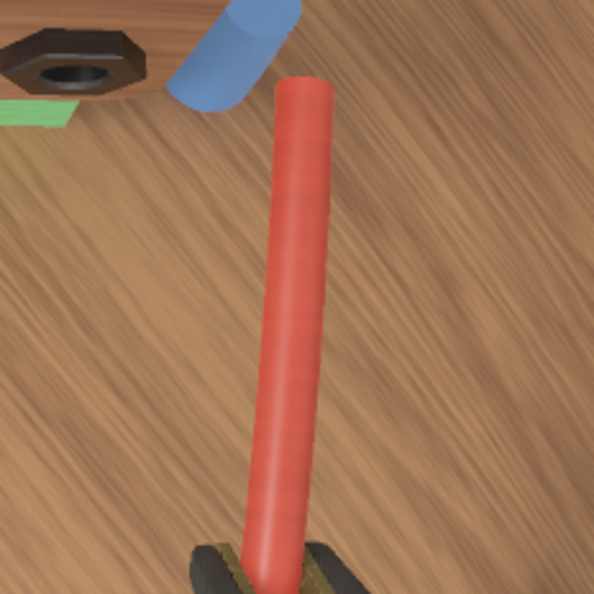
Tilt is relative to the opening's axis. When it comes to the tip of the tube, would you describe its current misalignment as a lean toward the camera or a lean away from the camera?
Away
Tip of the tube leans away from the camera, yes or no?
Yes
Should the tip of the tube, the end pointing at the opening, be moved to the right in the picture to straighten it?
No
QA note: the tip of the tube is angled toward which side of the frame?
Right
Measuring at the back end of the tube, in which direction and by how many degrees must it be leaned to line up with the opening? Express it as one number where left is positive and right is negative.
-6°
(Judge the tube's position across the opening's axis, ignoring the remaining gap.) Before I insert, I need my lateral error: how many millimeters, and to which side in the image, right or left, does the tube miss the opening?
33.3 mm, right
